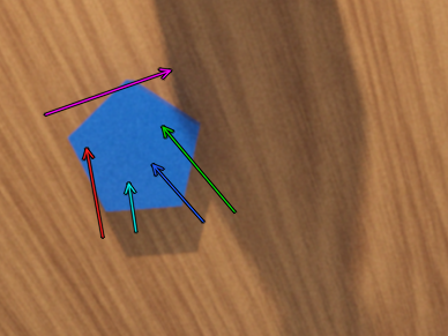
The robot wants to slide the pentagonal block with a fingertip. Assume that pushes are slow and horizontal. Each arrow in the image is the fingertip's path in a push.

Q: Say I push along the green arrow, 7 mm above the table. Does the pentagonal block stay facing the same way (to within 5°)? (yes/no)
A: no
